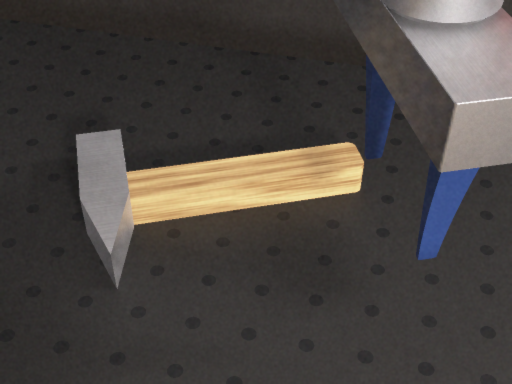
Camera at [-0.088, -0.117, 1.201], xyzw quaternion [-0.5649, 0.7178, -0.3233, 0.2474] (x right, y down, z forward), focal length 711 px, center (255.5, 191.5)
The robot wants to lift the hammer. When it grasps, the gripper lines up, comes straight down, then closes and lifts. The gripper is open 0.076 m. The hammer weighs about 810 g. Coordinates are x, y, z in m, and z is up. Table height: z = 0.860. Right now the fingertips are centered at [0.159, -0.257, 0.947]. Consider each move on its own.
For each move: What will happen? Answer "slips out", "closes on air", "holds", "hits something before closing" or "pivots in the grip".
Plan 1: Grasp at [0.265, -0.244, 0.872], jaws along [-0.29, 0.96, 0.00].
hits something before closing
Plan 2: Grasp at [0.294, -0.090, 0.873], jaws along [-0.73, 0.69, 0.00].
hits something before closing
